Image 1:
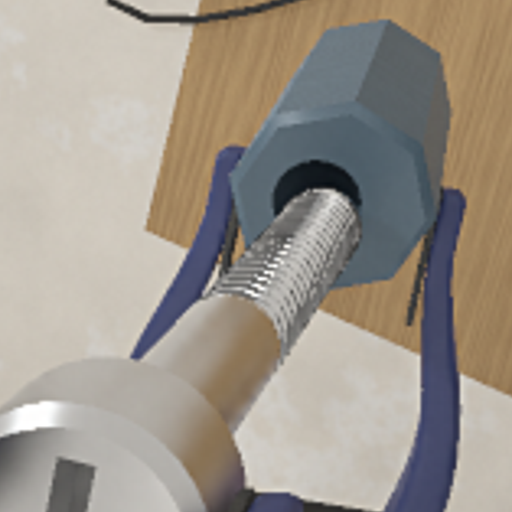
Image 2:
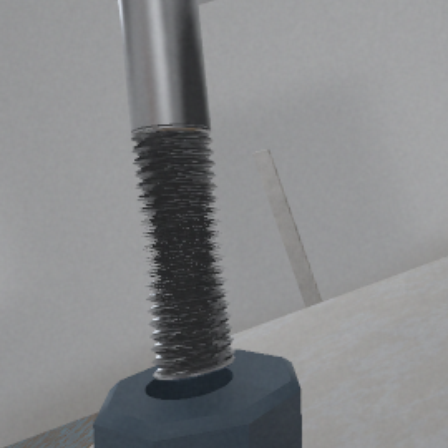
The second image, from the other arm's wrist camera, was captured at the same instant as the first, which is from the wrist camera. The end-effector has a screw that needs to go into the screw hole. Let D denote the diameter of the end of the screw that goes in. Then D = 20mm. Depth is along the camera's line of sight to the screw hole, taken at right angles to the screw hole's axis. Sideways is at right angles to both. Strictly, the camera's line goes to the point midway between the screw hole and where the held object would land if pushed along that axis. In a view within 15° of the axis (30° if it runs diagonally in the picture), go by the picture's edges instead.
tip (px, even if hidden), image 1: (323, 226)
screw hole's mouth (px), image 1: (316, 201)
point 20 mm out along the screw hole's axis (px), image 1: (301, 241)
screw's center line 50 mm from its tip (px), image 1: (251, 316)
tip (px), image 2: (196, 369)
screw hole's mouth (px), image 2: (190, 381)
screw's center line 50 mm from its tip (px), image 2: (177, 180)
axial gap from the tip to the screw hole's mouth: 4.8 mm
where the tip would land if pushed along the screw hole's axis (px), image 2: (196, 387)
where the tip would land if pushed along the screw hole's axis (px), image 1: (326, 217)
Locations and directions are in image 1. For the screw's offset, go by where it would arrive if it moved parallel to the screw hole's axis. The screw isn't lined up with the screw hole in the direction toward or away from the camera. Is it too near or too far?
Too far
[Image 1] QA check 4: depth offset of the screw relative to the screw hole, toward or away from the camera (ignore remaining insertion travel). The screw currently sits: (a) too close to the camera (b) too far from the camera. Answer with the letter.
b
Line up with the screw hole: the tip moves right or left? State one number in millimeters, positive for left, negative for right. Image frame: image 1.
3.7
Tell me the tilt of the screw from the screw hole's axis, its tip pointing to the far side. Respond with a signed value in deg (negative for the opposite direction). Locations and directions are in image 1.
4.9
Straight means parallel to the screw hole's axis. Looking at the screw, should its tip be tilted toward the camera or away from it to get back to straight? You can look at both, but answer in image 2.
away
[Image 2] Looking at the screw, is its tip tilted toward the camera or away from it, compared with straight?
toward
